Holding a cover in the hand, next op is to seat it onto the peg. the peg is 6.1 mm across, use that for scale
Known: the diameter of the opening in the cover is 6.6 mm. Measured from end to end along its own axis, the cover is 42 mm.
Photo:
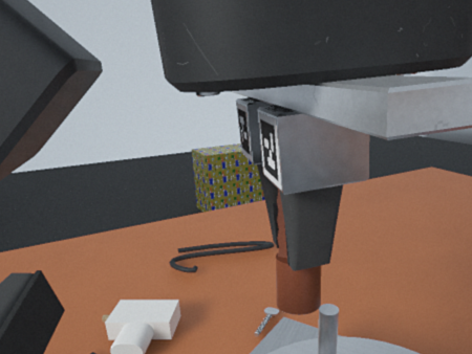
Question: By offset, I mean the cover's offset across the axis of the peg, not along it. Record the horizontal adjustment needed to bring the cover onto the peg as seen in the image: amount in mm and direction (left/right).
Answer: 9.4 mm right

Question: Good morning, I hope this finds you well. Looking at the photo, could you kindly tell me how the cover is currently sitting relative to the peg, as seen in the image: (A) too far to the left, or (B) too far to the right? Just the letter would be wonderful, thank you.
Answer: A

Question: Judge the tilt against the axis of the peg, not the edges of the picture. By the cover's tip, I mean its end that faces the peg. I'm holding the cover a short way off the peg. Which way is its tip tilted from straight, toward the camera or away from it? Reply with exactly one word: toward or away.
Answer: toward
